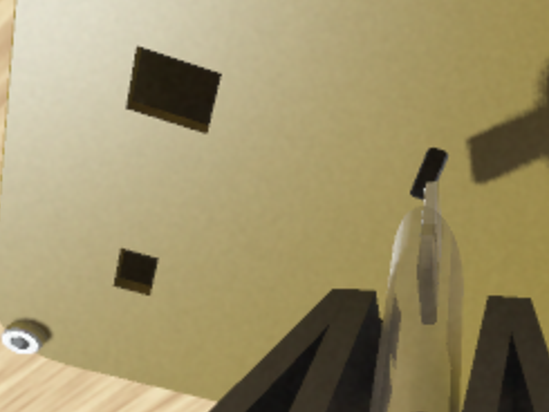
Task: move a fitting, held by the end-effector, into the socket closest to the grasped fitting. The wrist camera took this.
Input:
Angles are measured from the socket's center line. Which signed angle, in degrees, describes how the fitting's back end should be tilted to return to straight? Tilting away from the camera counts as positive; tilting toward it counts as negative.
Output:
+5.8°

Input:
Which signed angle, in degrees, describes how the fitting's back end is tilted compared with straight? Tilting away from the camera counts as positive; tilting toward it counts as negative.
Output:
-5.8°

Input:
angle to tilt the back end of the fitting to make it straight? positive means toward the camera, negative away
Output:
-5.8°

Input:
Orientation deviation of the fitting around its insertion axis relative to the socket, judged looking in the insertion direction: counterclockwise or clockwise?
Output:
counterclockwise

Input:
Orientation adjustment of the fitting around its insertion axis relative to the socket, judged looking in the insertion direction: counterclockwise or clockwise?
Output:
clockwise

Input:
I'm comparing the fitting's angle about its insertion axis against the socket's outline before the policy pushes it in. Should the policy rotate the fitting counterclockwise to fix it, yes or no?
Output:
No.

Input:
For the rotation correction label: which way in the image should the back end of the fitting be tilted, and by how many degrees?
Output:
Left, 5.3°

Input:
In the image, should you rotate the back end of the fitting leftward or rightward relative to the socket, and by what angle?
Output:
Leftward, 5.3°

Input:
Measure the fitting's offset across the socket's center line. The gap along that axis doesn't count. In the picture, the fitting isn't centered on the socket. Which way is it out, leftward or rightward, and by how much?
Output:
Rightward, 1.6 mm

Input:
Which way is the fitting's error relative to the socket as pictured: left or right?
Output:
Right

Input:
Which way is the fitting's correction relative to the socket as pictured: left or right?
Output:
Left
